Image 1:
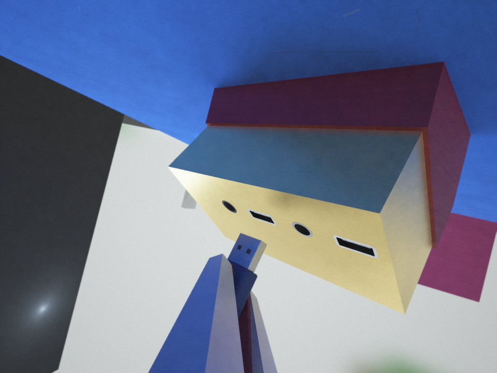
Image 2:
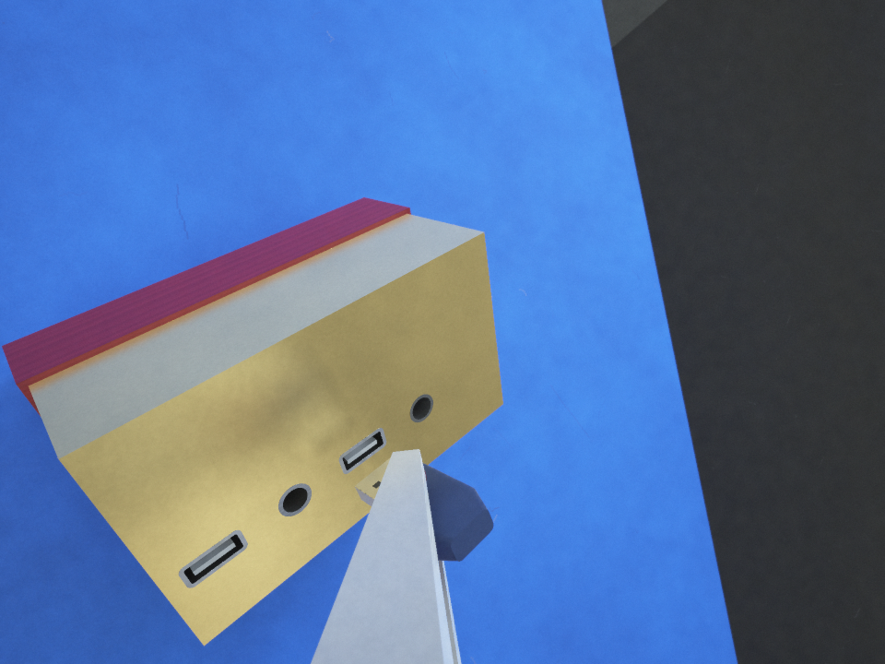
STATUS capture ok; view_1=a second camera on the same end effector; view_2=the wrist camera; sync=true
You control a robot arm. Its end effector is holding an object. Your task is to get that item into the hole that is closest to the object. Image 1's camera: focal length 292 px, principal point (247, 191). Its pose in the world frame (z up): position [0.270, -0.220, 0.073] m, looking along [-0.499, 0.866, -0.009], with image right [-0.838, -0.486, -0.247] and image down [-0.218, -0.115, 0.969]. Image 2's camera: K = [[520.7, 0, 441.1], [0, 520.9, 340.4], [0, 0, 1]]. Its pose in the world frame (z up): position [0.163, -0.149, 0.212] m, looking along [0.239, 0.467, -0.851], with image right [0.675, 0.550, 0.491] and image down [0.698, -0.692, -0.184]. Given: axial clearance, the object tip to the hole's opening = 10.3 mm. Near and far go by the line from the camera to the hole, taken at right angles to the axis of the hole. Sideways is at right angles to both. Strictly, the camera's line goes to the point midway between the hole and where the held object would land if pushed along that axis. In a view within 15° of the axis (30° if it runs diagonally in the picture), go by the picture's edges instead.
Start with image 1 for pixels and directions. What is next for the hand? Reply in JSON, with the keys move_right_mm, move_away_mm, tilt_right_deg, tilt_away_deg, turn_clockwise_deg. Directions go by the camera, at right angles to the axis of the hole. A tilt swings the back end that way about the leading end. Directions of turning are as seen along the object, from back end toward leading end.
{"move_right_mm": -2.5, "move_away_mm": 2.2, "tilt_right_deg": -10, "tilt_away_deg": -10, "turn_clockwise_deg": 2}
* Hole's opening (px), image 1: (261, 216)
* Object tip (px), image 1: (253, 238)
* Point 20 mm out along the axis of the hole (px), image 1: (233, 255)
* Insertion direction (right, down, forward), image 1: [0.57, -0.72, 0.40]
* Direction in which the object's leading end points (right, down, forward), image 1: [0.44, -0.86, 0.25]
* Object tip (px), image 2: (377, 477)
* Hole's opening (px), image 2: (363, 450)
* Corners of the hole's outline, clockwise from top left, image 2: (341, 457), (379, 430), (383, 443), (346, 471)
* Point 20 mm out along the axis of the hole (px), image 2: (412, 489)
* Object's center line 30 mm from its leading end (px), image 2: (455, 524)
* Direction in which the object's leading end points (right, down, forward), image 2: [-0.62, -0.11, 0.78]
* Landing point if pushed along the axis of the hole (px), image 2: (353, 457)
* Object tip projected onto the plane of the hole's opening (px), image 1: (267, 218)
